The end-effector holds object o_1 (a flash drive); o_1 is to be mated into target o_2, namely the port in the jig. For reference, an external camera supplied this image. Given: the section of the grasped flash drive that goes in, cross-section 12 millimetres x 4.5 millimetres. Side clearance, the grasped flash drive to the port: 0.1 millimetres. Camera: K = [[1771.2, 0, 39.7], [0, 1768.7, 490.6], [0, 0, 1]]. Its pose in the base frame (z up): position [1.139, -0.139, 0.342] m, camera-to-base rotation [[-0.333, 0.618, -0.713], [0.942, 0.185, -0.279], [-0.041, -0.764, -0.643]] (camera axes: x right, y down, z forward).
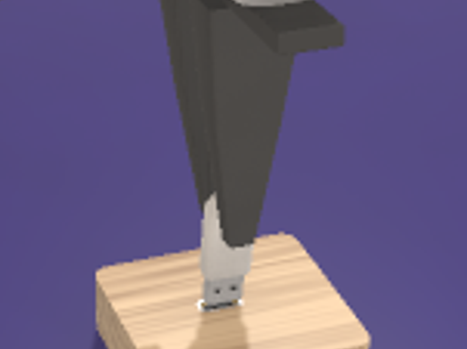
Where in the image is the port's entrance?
(219, 303)
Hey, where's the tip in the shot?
(221, 297)
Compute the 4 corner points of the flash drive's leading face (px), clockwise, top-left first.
(201, 296), (237, 289), (242, 299), (206, 305)
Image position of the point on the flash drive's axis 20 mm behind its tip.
(226, 250)
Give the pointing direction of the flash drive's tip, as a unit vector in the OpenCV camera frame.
[0.00, 0.64, 0.77]
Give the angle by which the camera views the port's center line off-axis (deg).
55.9°
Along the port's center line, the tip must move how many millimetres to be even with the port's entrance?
2 mm
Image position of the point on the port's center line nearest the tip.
(219, 298)
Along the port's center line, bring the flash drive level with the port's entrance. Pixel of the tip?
(221, 303)
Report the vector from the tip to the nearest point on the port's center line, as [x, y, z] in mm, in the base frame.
[0.3, -0.6, 0.0]
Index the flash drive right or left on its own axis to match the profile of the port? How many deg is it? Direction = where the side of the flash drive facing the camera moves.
Can't tell exactly from this view: somewhere between 15.0° left and 19.0° right. A closer look or another angle would help.
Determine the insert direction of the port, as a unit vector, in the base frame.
[0.00, 0.00, -1.00]
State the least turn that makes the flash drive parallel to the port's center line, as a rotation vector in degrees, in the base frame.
[5, -9, 0]
